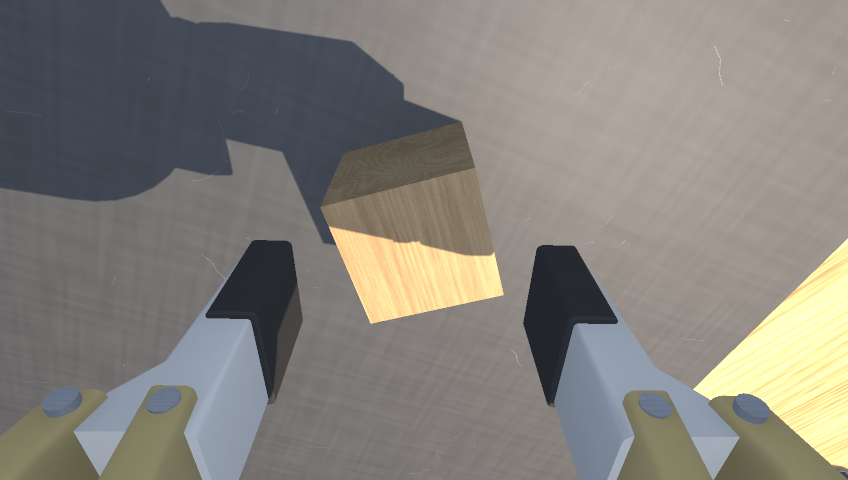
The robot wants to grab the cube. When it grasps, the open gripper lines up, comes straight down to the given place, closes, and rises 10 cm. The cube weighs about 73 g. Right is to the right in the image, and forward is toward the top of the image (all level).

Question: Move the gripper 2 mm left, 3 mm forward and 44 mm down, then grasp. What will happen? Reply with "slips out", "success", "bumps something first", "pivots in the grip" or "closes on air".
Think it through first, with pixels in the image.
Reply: Open fingertips: (320, 201) and (497, 204)
Their height above the table: 36 mm
Way in: clear.
The fingers overlap it by 14 mm from their tips.
Width at the pads: 55 mm
Once gripped, the pads press on it about 10° from head-on.
Weight: about 73 g
Center of mass: (417, 219), 13 mm horizontally from the middle of where it's gripped
The pads can hold that.
Answer: success

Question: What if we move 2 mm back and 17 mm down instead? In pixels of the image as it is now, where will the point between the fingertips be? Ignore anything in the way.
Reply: (414, 257)

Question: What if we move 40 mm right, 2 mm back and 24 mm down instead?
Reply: (541, 244)
